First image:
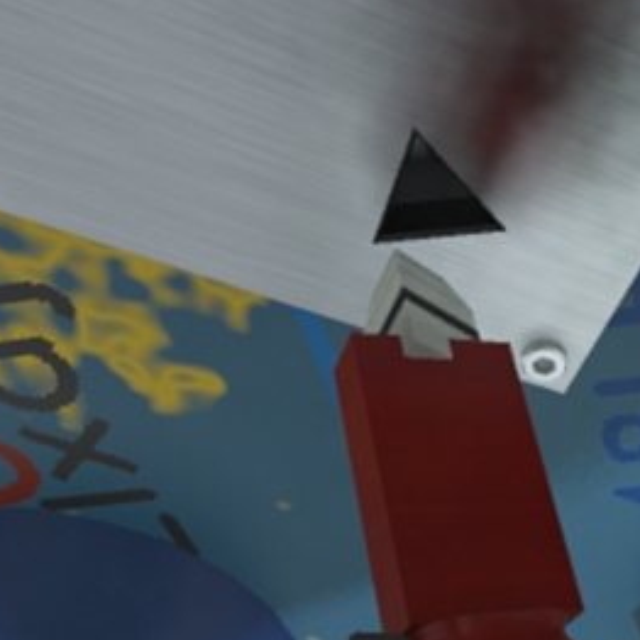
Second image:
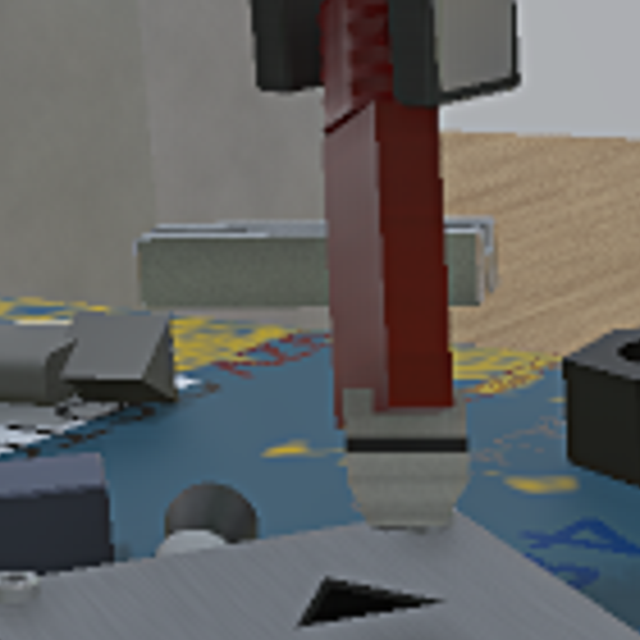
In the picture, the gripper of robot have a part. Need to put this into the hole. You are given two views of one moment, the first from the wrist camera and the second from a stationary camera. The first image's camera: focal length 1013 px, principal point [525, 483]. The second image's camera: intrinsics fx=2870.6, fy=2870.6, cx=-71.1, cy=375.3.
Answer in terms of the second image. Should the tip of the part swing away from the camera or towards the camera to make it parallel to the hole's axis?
away
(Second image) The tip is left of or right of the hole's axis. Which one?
right
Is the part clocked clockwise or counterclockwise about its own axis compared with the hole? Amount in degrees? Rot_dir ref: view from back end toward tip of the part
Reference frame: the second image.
1° clockwise
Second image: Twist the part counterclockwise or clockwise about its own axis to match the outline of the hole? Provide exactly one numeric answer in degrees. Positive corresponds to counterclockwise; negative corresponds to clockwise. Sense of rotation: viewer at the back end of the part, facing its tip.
1
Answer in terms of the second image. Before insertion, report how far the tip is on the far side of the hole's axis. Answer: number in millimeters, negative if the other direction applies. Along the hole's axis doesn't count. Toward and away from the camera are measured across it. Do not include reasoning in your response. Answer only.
1
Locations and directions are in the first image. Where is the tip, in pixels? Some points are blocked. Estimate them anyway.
[403, 273]
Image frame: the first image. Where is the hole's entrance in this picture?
[431, 203]
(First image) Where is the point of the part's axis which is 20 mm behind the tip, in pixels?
[435, 409]
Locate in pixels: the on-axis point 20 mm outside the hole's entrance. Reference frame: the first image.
[415, 302]
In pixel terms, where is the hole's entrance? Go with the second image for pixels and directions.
[355, 602]
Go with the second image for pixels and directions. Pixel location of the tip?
[398, 527]
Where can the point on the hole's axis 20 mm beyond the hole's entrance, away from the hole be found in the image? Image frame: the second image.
[342, 435]
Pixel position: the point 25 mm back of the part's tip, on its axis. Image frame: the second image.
[387, 312]
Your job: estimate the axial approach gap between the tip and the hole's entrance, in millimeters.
8
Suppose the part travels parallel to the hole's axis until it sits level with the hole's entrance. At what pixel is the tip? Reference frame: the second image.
[403, 596]
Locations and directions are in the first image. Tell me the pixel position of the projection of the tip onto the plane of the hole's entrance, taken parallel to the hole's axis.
[410, 233]
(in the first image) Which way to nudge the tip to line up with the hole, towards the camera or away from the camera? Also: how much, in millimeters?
5 mm towards
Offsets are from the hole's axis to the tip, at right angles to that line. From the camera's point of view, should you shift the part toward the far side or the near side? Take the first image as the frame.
The near side
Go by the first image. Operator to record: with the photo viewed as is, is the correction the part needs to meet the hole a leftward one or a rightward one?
Rightward
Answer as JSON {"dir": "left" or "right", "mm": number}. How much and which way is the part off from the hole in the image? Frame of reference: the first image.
{"dir": "left", "mm": 2}
